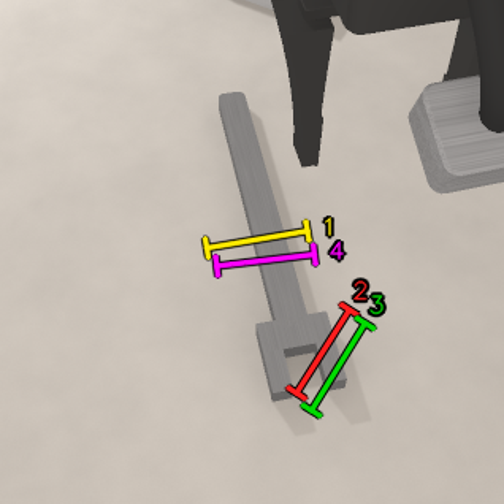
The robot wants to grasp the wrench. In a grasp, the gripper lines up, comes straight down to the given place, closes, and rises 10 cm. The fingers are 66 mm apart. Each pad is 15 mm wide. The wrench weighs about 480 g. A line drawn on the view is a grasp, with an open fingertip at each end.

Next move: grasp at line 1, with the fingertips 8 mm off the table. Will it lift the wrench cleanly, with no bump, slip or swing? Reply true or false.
true
